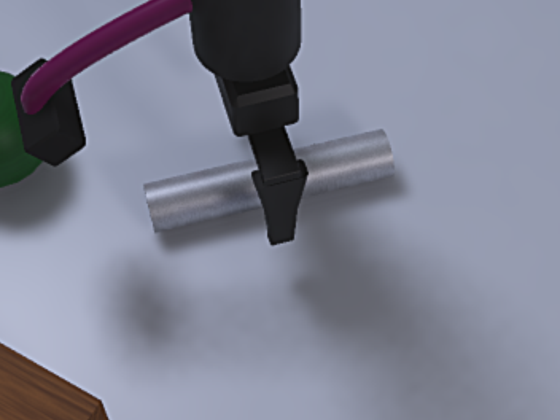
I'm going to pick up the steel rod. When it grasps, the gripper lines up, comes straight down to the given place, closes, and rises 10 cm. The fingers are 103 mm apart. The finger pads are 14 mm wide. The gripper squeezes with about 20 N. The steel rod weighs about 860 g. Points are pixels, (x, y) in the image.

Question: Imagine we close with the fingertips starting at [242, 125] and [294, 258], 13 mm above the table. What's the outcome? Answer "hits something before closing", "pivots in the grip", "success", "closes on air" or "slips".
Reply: success
